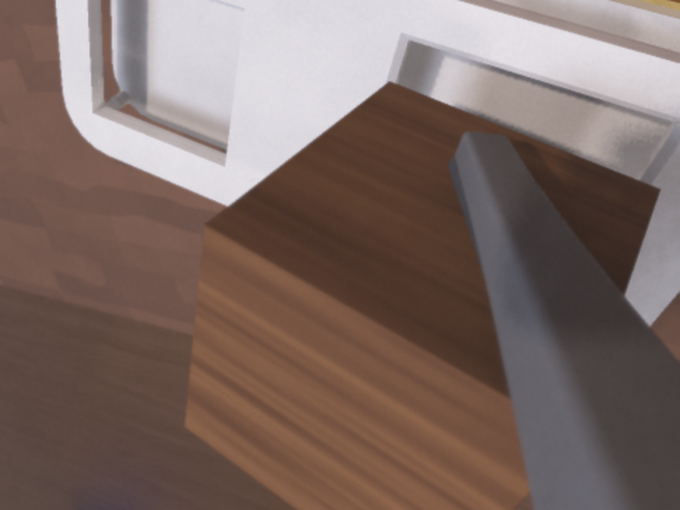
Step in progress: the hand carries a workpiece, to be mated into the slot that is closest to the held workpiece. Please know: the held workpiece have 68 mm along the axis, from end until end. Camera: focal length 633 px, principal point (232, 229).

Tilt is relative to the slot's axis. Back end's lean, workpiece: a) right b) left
b
